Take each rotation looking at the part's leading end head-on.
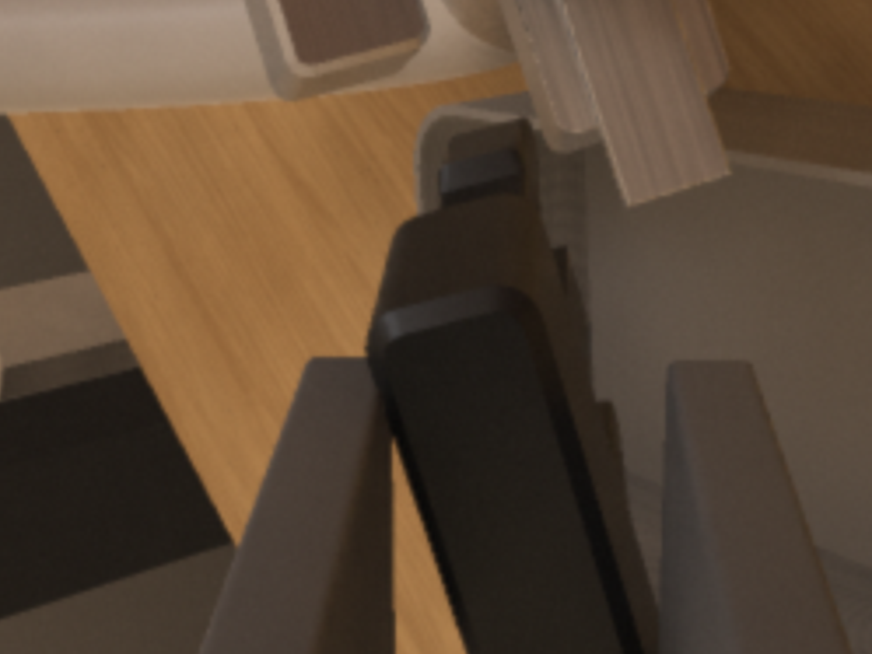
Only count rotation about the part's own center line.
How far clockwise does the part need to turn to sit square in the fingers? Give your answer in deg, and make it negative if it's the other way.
-16
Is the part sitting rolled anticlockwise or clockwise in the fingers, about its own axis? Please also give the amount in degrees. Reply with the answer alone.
Clockwise, 16°
